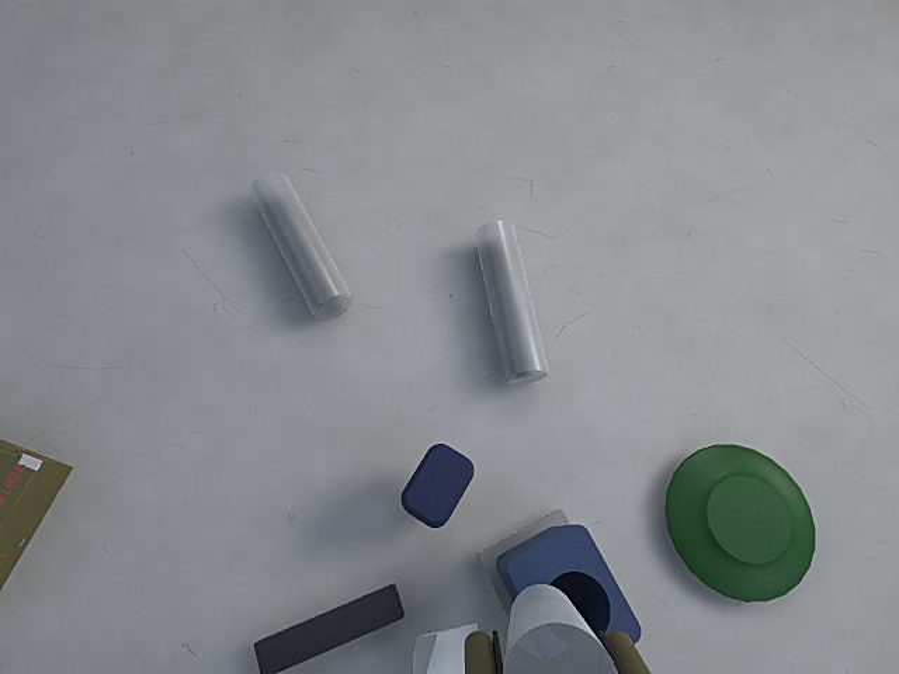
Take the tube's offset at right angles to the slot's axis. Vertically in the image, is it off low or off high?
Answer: Low
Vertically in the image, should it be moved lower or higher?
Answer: Higher
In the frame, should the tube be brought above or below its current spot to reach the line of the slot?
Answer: Above
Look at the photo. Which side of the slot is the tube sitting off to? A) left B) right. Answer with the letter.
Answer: A
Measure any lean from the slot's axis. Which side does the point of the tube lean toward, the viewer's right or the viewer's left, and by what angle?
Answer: The viewer's right, 9°
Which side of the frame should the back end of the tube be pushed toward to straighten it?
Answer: Right
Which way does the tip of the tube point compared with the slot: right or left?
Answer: Right
